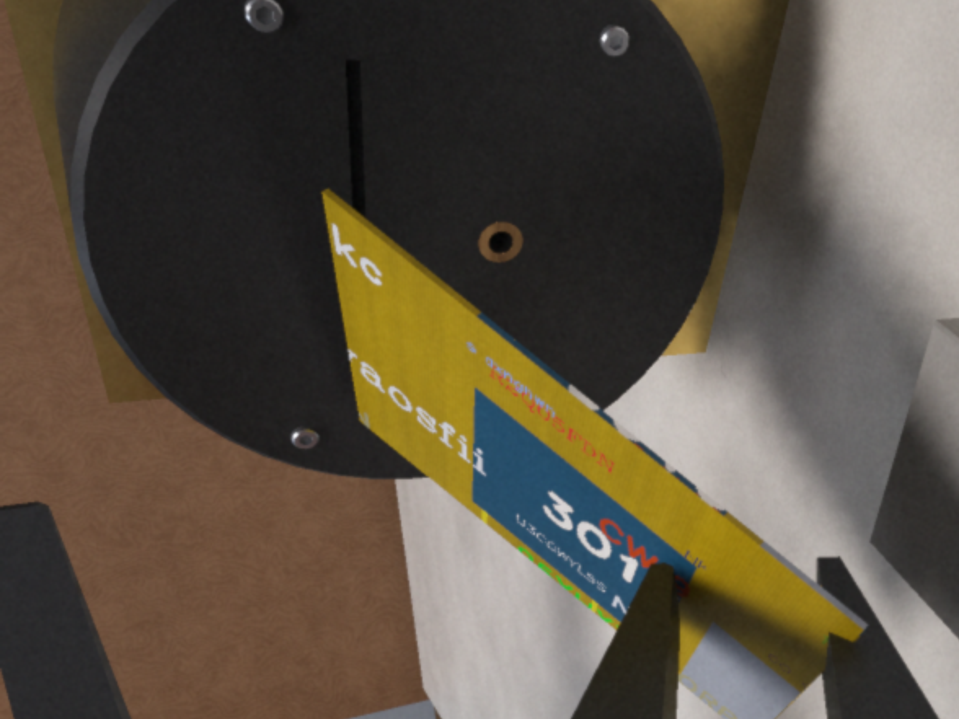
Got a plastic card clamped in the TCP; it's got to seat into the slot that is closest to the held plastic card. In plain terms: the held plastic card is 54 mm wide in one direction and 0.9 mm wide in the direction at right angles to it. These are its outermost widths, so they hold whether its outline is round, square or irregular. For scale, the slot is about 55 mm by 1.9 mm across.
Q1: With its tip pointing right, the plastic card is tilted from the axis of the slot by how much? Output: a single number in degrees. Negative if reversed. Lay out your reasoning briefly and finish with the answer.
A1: Tip at (345, 322)
50 mm back along its center line: (608, 535)
If it were straight, that would be at (437, 563)
The difference has a component of 175.8 px right
At about 7.73 px/mm, that's 175.8 / 7.73 = 22.7 mm
Its tail end leans asin(22.7 / 50) = 27° that way, so its tip points left
Answer: -27

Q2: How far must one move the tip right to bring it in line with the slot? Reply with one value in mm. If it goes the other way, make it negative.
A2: 6.1

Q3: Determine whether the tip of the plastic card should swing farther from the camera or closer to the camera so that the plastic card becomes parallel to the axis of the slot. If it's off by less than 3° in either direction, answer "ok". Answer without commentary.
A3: farther

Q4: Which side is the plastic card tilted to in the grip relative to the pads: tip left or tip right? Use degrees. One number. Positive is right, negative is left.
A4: -49

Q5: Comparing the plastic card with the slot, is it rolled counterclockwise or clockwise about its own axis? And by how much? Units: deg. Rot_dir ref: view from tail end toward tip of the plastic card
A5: counterclockwise, 12°

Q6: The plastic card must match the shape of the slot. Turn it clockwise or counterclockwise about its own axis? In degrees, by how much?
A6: clockwise, 12°

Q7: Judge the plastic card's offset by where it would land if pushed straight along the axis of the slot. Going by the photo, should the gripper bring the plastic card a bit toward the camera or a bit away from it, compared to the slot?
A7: A bit toward the camera, 3.9 mm.

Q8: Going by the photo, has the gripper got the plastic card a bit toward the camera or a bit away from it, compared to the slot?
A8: A bit away from the camera, 3.9 mm.

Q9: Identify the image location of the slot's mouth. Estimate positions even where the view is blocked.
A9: (360, 245)

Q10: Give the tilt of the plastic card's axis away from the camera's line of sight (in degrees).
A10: 62°

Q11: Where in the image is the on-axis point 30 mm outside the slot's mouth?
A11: (411, 365)

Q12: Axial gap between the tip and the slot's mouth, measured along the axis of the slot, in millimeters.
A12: 11.5 mm

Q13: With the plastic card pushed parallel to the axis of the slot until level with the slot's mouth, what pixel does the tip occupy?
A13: (328, 278)

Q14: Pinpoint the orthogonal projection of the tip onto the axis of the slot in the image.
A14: (378, 288)
